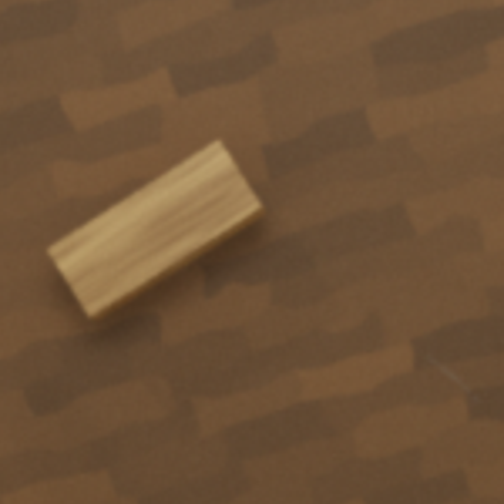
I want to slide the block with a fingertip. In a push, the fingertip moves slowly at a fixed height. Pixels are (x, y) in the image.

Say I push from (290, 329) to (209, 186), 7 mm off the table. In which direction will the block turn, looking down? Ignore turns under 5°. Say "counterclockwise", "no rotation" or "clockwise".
counterclockwise
